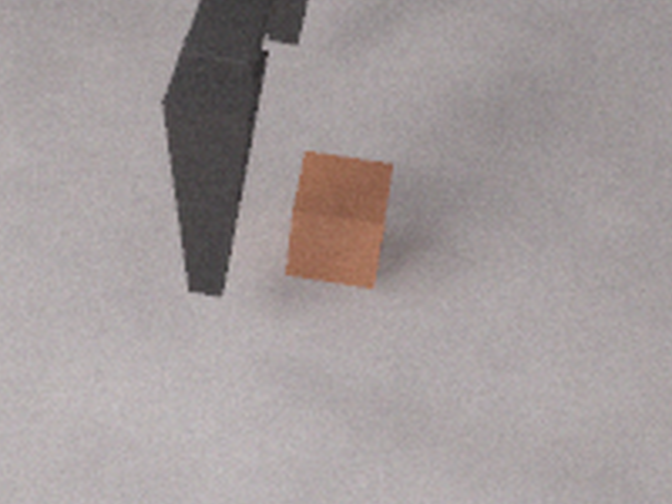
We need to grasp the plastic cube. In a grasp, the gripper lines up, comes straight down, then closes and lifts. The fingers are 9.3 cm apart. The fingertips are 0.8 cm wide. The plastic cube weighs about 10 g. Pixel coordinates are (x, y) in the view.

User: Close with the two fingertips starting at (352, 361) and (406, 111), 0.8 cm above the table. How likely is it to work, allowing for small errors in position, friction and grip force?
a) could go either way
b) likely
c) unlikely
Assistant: b
